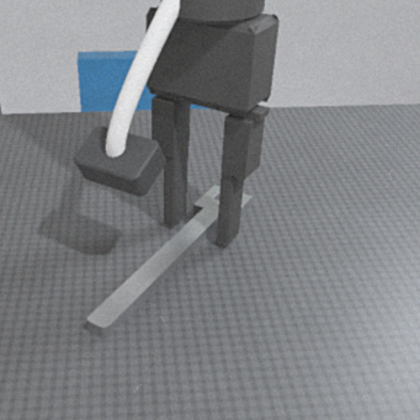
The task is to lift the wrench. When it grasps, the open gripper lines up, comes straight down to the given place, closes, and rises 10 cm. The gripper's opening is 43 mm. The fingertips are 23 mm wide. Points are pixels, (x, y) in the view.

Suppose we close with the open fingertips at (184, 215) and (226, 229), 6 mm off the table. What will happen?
It's held firmly, and lifts cleanly.
